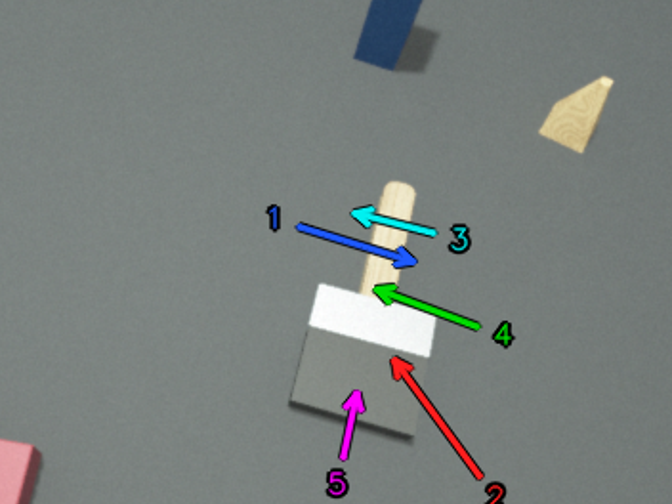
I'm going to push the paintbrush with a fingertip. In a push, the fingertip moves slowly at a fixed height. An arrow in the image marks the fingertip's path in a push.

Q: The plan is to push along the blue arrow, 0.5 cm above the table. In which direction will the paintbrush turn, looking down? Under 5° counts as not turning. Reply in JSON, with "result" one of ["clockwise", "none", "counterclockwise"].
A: {"result": "clockwise"}
